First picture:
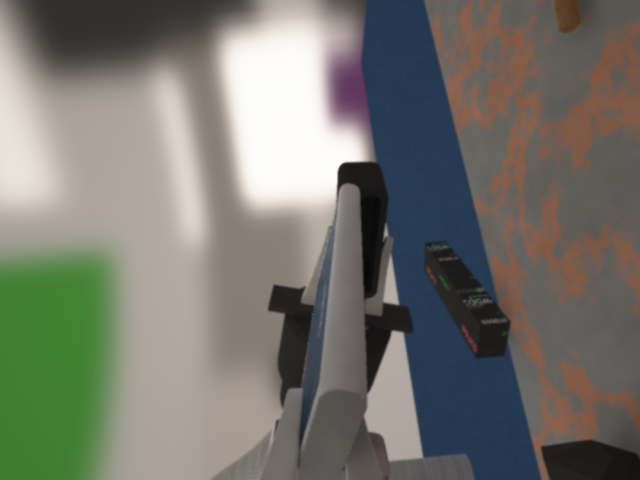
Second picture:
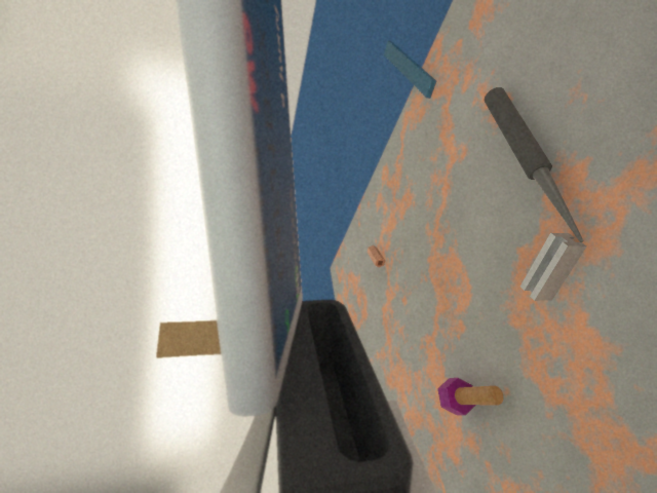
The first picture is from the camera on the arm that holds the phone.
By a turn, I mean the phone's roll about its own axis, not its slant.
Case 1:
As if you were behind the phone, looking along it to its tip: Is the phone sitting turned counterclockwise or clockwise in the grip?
clockwise
